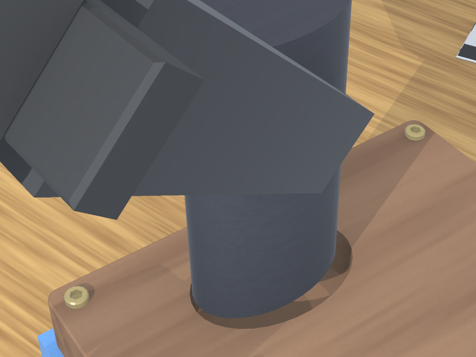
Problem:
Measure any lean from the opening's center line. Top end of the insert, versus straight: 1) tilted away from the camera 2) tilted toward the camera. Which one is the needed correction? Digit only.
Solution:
2
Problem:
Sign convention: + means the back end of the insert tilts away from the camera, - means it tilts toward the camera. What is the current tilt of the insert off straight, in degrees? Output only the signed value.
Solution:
+2
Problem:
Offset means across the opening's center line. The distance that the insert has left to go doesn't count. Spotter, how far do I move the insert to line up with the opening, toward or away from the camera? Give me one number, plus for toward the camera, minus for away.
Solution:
-1.2 mm
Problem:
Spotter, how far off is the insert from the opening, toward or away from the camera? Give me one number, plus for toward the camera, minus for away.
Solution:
+1.2 mm
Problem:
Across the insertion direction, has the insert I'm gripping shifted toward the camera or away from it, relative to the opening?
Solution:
It has shifted toward the camera.
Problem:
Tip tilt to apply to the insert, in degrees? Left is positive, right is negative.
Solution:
+2°
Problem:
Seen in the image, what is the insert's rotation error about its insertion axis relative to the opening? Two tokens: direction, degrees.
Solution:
anticlockwise 6
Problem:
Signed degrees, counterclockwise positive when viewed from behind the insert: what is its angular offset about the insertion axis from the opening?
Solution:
+6
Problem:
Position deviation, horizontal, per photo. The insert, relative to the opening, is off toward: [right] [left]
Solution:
Left
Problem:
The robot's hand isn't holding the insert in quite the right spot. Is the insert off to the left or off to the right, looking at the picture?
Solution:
It's off to the left.
